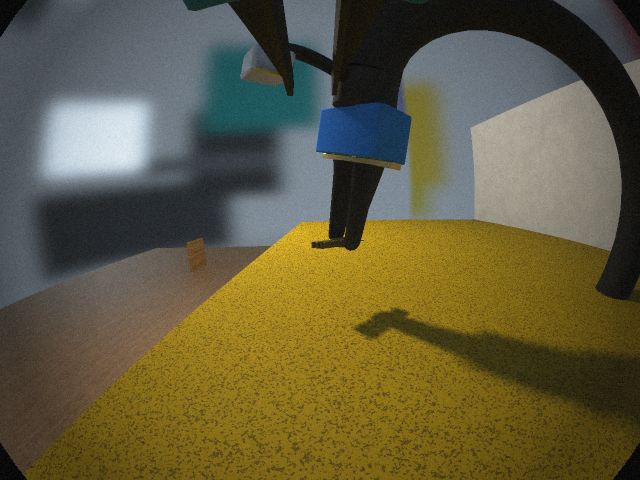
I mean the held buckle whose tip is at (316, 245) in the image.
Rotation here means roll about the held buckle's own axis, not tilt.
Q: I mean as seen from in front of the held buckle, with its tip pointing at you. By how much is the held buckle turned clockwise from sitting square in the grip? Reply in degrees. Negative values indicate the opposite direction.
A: -19
